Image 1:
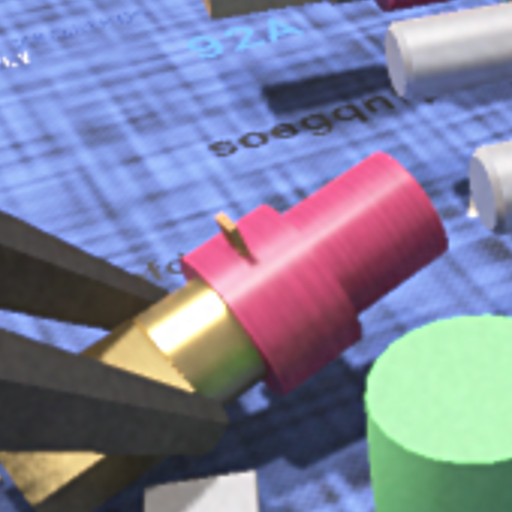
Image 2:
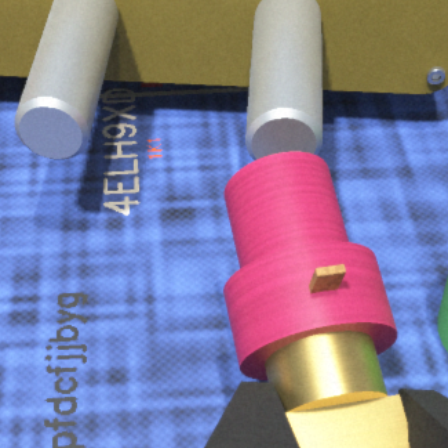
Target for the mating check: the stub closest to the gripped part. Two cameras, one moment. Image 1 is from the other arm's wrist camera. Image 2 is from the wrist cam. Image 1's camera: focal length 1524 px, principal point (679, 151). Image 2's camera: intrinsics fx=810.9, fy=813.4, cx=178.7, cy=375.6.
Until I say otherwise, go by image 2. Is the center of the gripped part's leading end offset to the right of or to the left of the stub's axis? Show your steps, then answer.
Leading end at (275, 183), stub at (283, 144)
Gap along the axis ≈ 11.3 mm
Pushed straight on, it lands at (277, 142)
Its miss has a component of 6.4 px left
Scale that way ≈ 5.33 px/mm
Offset = 6.4 / 5.33 = 1.2 mm
So: left
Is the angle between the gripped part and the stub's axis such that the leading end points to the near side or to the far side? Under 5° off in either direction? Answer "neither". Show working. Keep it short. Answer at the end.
If it were straight, the gripped part would be seen about 41° from end-on
It's seen about 59° from end-on
Its tail end leans 59 - 41 = 18° to the far side, so its leading end points to the near side
So: near side
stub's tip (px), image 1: (482, 193)
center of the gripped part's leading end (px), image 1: (411, 202)
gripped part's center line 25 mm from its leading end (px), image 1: (278, 294)
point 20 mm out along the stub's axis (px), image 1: (360, 220)
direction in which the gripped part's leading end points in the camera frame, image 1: [0.73, -0.54, 0.42]
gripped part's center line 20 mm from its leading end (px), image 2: (300, 281)
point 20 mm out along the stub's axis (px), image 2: (281, 219)
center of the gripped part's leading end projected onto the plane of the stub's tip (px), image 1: (479, 187)
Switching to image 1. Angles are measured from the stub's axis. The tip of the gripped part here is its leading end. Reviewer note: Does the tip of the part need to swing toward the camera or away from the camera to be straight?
The tip needs to swing 3° toward the camera.
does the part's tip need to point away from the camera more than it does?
no
